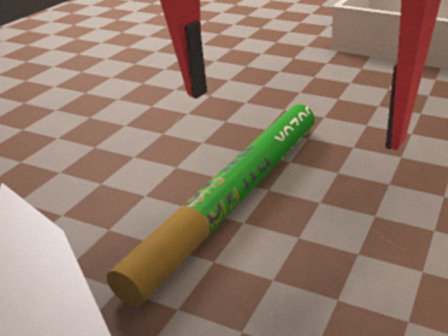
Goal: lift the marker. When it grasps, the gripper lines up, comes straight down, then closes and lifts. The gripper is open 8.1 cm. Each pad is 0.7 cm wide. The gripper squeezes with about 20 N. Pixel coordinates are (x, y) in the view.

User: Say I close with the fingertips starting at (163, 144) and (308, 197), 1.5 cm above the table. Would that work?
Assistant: No
